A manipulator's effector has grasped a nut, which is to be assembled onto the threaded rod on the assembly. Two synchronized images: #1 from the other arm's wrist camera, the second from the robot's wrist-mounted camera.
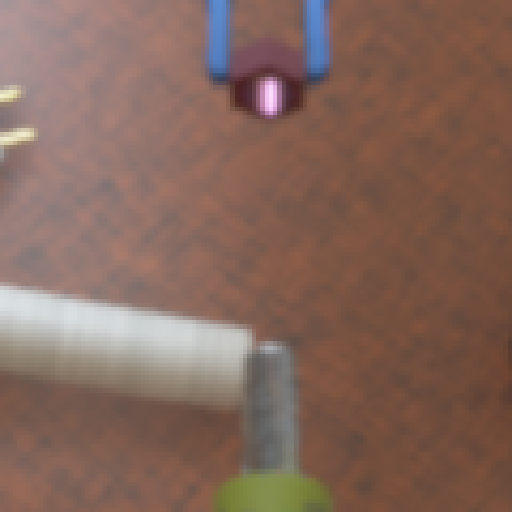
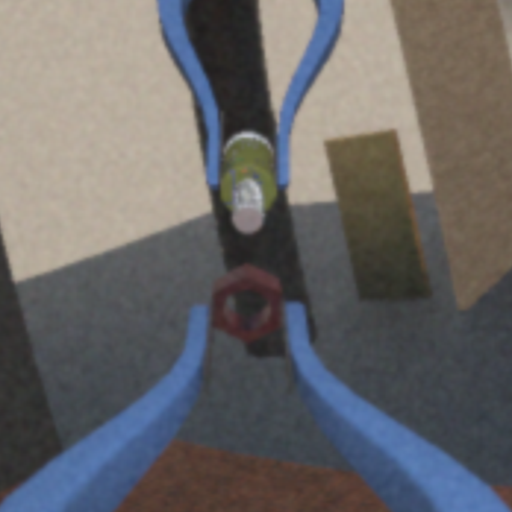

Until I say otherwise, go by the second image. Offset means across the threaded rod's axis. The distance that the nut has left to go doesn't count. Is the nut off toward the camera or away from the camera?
toward the camera
